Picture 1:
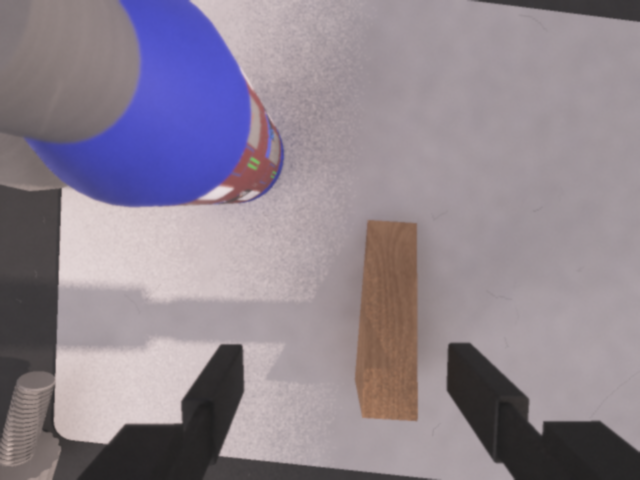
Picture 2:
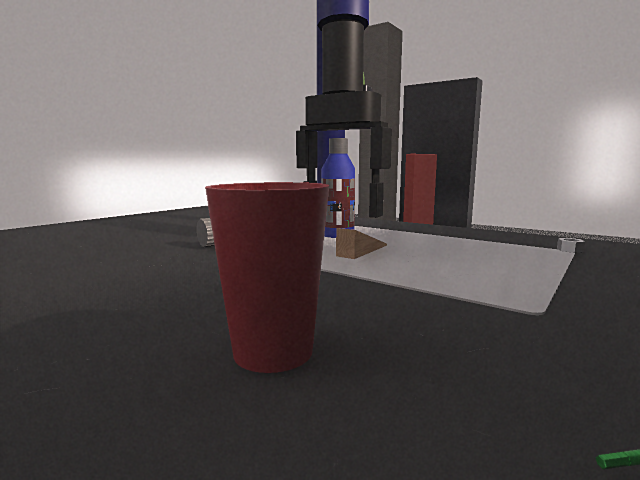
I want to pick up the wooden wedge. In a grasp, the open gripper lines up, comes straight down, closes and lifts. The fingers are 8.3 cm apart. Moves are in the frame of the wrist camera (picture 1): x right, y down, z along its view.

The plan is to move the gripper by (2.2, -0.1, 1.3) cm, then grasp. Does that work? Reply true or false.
false
